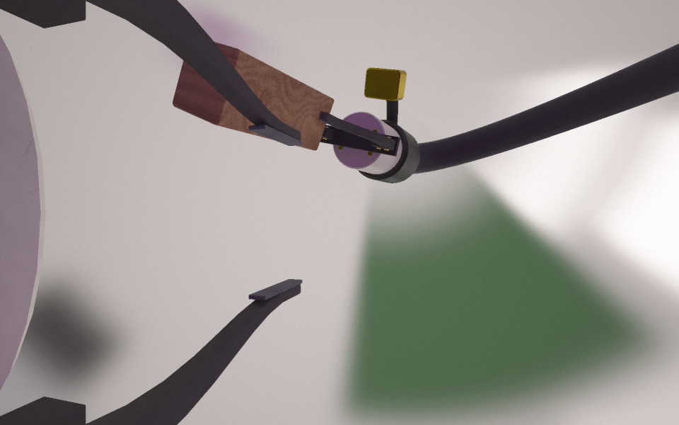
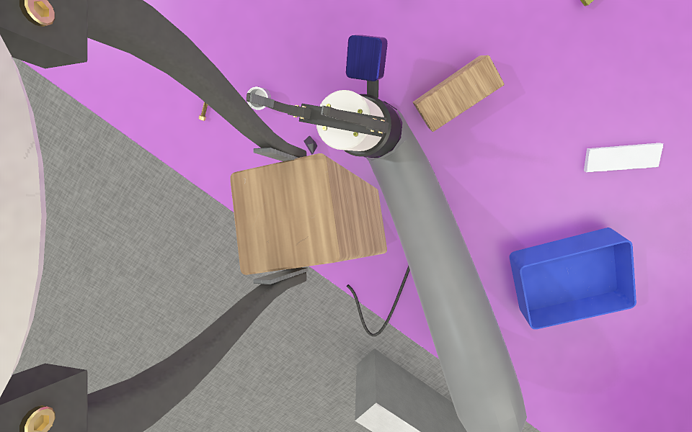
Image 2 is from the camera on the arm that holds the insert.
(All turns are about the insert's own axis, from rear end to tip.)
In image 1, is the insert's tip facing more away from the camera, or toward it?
toward

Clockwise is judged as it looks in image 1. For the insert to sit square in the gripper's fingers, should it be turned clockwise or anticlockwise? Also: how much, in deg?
9° anticlockwise

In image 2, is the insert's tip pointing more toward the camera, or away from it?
away
